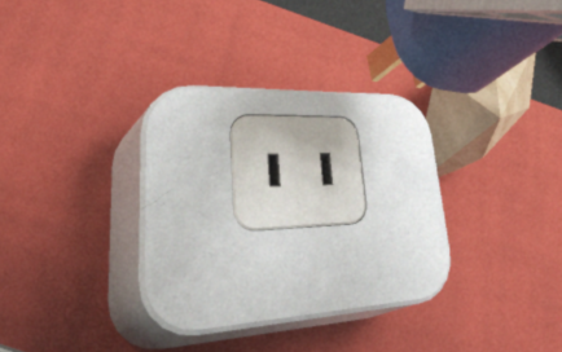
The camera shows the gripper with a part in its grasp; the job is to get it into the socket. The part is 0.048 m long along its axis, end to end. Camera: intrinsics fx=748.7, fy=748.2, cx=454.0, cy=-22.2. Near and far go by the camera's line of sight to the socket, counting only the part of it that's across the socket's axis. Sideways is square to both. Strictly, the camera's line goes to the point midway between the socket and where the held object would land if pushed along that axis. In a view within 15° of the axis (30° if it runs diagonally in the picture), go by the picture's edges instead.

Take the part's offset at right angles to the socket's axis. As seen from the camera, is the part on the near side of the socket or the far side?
far

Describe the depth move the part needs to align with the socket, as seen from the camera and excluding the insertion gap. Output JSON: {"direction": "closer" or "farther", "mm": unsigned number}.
{"direction": "closer", "mm": 22}

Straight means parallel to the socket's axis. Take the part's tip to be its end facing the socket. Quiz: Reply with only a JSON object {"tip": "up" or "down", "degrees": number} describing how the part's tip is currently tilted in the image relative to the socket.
{"tip": "down", "degrees": 2}

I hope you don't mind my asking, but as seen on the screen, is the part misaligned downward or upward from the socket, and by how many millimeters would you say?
Upward, 6 mm

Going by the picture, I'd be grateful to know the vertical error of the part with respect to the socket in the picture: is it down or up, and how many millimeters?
Up, 6 mm

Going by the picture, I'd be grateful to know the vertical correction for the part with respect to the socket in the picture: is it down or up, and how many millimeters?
Down, 6 mm

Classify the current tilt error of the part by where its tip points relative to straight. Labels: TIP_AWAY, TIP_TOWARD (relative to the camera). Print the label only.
TIP_TOWARD

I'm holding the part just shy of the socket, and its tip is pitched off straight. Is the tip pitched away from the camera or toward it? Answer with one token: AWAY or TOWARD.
TOWARD

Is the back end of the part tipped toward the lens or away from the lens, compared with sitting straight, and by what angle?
Away from the lens, 11°
